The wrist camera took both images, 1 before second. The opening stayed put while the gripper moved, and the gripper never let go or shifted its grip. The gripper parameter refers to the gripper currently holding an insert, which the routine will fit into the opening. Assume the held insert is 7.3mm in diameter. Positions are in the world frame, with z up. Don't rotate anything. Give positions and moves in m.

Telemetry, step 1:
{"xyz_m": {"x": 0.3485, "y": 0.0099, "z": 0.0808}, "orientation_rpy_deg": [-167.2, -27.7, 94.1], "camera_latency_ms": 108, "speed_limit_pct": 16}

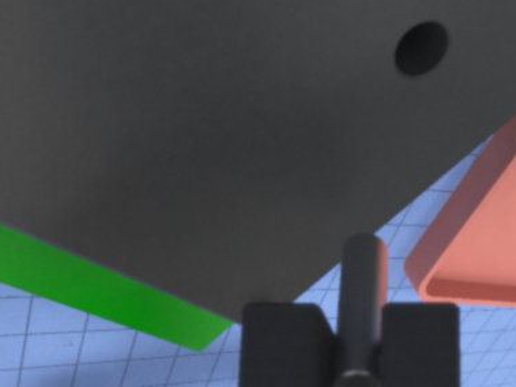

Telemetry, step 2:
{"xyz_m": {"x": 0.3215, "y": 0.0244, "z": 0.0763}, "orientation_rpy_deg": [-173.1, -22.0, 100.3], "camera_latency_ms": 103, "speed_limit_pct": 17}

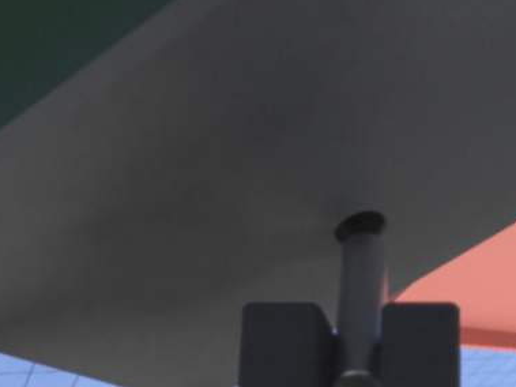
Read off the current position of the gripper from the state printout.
{"x": 0.3215, "y": 0.0244, "z": 0.0763}
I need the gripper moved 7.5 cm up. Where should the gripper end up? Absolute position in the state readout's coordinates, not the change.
{"x": 0.3215, "y": 0.0244, "z": 0.1513}
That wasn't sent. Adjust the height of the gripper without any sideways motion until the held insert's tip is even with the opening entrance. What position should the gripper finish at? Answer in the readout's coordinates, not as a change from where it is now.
{"x": 0.3215, "y": 0.0244, "z": 0.0732}
